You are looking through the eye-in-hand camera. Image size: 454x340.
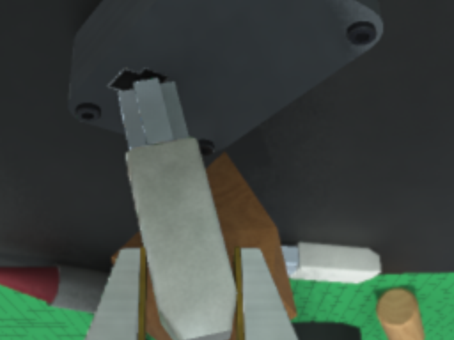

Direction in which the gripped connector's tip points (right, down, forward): [-0.21, -0.92, 0.34]
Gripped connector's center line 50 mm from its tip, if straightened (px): (142,332)
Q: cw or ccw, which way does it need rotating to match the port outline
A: cw
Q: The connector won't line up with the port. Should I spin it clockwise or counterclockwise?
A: Spin it 32.9° clockwise.
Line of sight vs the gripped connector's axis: 56.1 degrees
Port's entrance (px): (142,86)
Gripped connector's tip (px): (146,94)
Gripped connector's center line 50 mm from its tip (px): (201,326)
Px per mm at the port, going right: 4.8
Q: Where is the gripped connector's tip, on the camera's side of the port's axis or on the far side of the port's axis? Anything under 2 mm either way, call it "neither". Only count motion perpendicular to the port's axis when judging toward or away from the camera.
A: neither
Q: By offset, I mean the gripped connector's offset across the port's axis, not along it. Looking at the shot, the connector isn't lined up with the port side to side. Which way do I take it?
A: Left
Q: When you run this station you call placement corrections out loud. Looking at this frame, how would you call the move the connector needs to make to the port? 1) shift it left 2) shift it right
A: 1
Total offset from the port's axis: 0.0010 m
